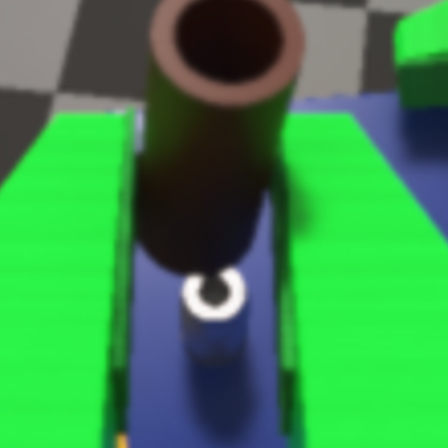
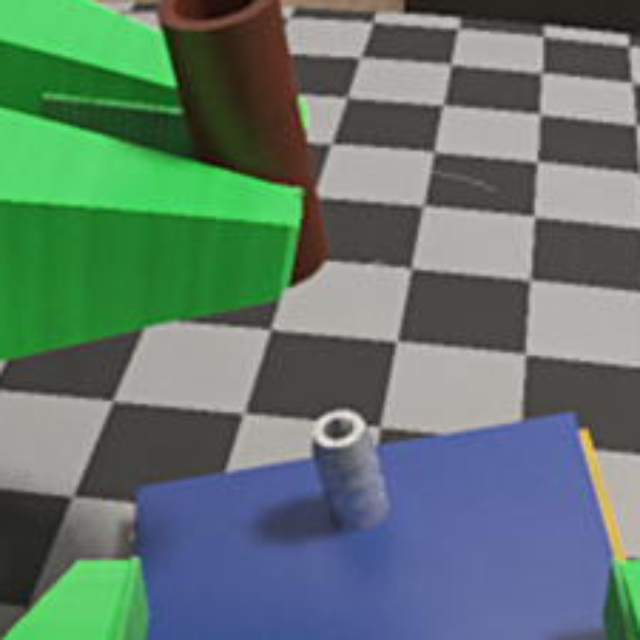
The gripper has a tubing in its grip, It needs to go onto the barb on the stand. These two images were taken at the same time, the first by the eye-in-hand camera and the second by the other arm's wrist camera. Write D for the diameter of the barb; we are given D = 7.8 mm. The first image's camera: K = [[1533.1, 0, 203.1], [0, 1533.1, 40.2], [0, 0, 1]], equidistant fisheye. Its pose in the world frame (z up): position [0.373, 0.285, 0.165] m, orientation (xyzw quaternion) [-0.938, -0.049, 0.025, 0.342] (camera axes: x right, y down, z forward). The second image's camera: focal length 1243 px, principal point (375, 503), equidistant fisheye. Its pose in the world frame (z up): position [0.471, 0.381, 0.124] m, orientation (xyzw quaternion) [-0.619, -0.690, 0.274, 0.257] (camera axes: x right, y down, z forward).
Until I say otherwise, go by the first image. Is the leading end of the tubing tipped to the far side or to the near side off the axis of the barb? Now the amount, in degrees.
near side, 2°

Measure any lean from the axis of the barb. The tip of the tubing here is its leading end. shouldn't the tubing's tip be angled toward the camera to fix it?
no

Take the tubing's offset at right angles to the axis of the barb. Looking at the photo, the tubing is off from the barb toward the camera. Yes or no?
Yes

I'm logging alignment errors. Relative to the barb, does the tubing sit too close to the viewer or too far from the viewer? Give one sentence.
It sits too close to the viewer.

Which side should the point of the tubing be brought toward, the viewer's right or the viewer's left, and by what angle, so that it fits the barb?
The viewer's right, 5°
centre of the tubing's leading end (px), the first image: (194, 223)
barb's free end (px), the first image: (214, 291)
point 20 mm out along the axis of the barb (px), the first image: (215, 215)
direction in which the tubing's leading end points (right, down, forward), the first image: [-0.08, 0.53, 0.84]
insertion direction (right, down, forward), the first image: [0.00, 0.50, 0.86]
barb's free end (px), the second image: (338, 428)
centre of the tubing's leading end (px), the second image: (276, 258)
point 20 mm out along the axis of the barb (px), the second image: (305, 295)
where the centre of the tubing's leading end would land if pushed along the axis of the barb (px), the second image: (318, 420)
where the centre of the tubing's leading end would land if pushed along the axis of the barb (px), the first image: (196, 313)

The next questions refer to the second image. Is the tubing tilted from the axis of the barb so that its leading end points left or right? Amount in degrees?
left, 1°

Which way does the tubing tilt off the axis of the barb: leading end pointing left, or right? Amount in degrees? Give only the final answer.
left, 1°
